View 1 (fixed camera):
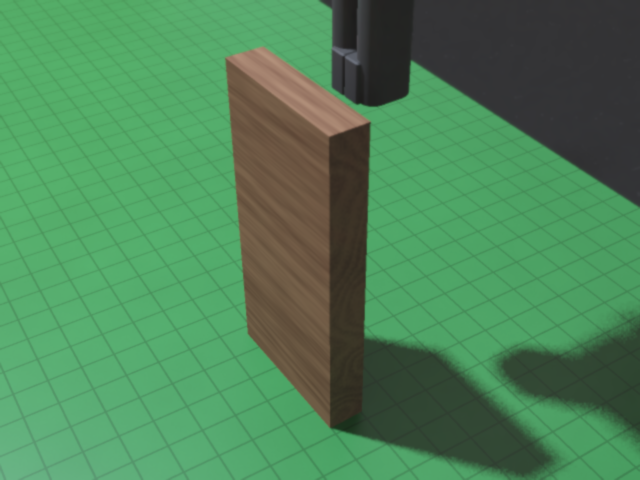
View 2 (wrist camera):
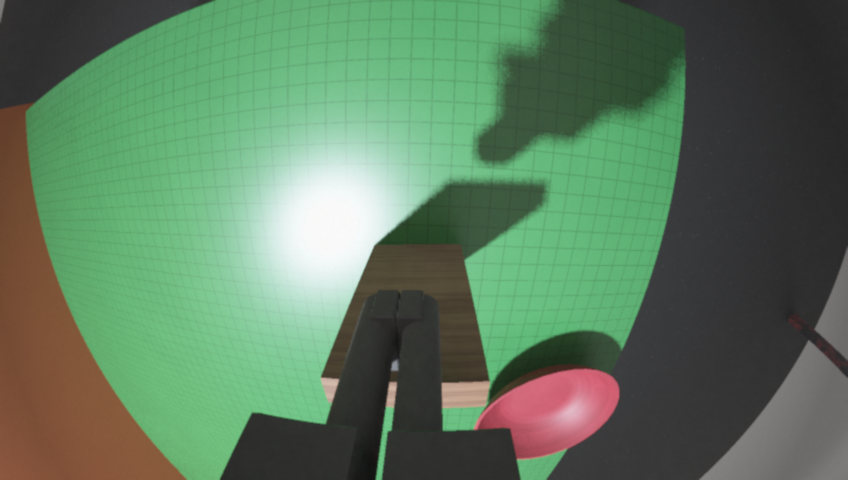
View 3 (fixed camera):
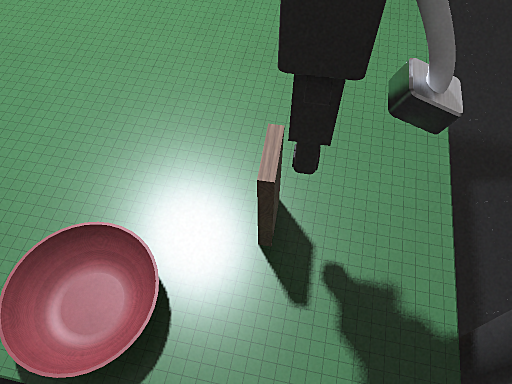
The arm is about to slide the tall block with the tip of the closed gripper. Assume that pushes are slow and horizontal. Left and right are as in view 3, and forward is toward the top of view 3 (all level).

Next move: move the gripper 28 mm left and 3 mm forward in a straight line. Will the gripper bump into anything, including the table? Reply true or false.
true
